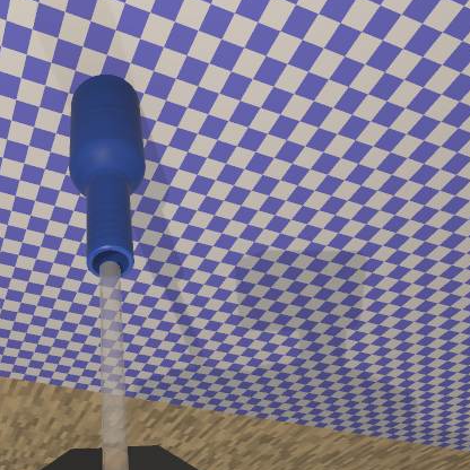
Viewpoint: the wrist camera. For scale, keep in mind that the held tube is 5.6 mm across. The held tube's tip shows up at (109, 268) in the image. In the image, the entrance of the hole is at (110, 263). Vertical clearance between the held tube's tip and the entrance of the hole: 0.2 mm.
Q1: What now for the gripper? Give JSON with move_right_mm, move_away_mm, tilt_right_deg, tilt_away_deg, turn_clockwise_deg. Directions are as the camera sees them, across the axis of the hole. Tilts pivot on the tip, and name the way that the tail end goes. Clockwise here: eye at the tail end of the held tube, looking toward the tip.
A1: {"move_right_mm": 0.2, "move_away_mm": -1.6, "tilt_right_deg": 0, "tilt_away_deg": 0, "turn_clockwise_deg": 0}
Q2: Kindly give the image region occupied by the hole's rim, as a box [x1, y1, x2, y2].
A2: [91, 250, 129, 276]
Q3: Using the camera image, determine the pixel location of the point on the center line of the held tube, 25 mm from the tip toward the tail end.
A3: (111, 341)
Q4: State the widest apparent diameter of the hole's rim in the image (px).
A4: 38 px
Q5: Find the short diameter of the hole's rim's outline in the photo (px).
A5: 26 px
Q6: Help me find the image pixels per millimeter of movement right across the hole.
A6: 3.6
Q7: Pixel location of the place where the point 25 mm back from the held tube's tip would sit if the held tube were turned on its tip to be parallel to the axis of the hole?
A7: (112, 341)
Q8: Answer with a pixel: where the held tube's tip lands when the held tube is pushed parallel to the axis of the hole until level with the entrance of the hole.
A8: (109, 267)
